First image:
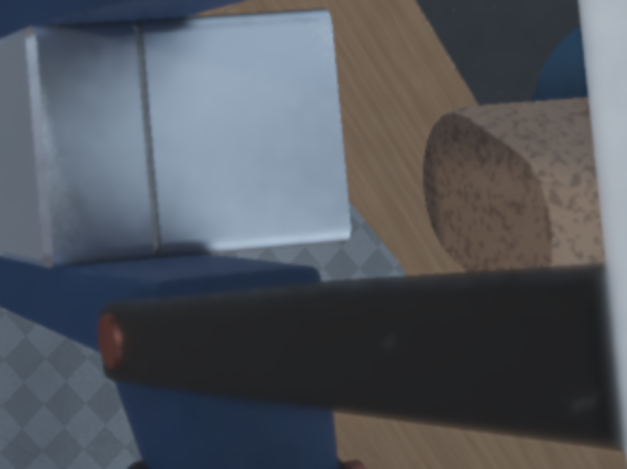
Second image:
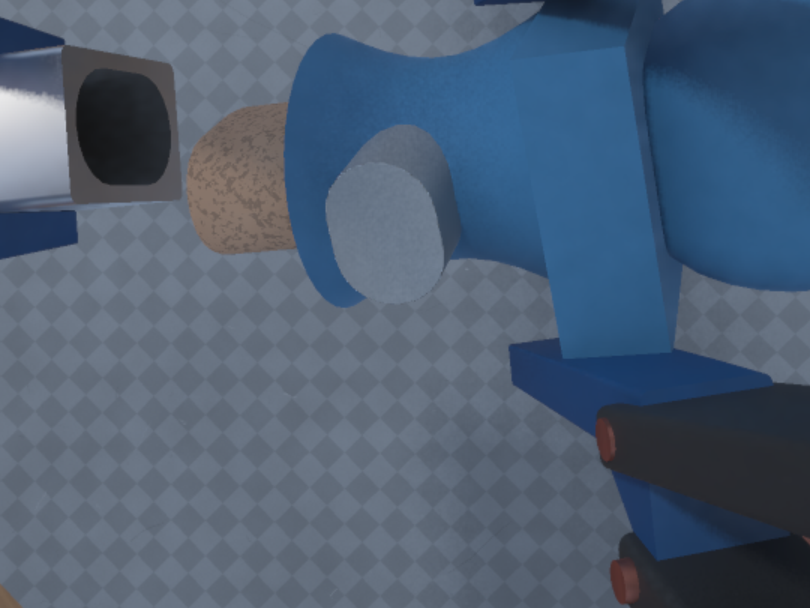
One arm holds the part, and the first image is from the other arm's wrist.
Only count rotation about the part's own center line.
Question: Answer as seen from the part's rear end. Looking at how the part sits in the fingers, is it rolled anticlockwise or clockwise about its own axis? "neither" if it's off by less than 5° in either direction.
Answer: Anticlockwise
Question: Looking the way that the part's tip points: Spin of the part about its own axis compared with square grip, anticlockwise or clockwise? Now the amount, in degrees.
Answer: 20° anticlockwise
